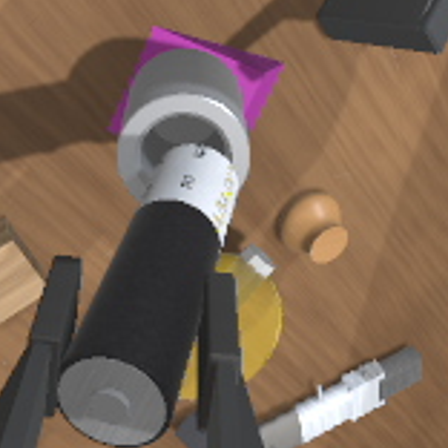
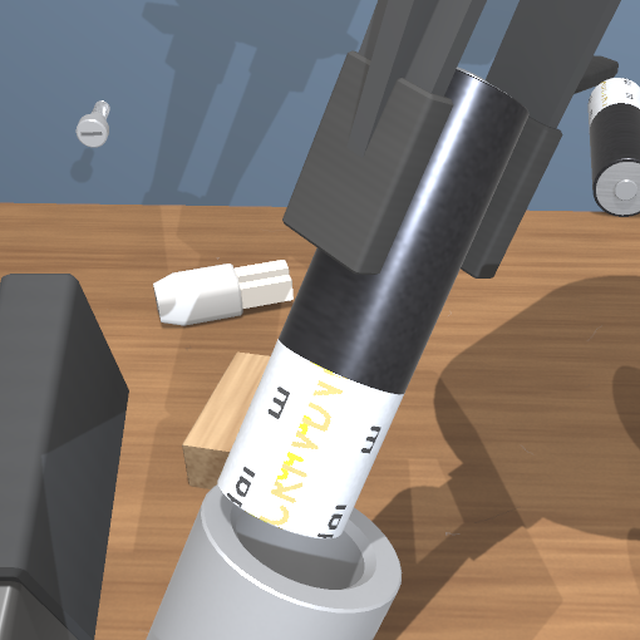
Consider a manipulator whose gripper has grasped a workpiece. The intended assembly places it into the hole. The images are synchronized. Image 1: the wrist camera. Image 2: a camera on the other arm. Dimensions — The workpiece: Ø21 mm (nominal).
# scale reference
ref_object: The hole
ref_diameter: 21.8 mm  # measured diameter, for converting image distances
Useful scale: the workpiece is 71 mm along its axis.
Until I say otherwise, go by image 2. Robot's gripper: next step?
Swing the workpiece's back end 13.8° to the near side, pivoting on its tip. Move the workpiece 5 mm right and 1 mm to the far side. Then push it straight in.
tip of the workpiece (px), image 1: (196,180)
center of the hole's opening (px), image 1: (183,158)
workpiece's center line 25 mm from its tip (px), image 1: (173,241)
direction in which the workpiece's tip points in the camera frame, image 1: [0.20, -0.36, 0.91]
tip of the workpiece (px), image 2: (279,507)
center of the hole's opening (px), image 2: (304,537)
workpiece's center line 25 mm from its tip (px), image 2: (343,361)
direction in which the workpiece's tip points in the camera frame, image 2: [-0.40, 0.91, 0.13]
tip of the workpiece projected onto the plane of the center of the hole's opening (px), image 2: (271,526)
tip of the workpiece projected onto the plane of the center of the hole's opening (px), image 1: (196,174)
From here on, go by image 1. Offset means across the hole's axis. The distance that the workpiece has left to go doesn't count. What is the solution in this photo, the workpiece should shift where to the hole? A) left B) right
A
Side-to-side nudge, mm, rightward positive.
-4 mm
